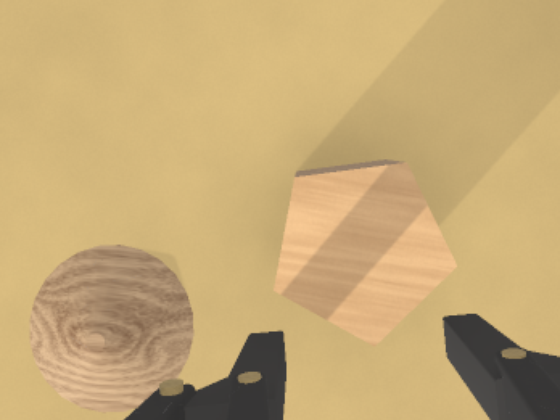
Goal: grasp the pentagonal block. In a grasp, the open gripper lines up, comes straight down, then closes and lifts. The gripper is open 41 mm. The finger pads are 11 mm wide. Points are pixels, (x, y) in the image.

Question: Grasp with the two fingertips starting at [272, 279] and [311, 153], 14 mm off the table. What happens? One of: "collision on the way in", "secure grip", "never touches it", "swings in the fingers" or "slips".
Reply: secure grip
